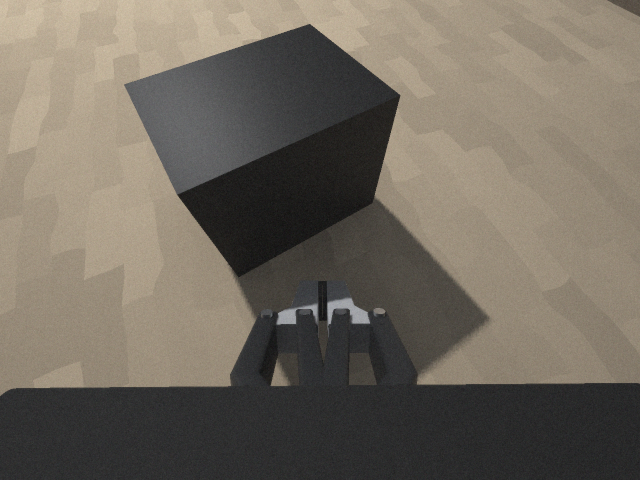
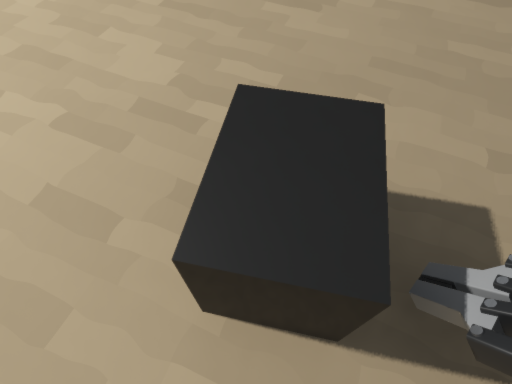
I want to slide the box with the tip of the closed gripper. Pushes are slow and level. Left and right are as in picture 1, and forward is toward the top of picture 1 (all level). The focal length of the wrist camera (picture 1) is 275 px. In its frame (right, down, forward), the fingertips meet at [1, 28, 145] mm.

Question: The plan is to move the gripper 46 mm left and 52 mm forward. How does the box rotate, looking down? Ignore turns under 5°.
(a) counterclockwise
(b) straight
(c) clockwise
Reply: c

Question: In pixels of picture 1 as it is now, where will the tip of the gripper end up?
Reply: [248, 211]

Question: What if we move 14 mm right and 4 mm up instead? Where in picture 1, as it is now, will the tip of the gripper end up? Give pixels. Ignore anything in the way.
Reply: [348, 289]

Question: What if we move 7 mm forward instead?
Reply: [322, 279]

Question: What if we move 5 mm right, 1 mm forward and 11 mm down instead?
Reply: [332, 295]
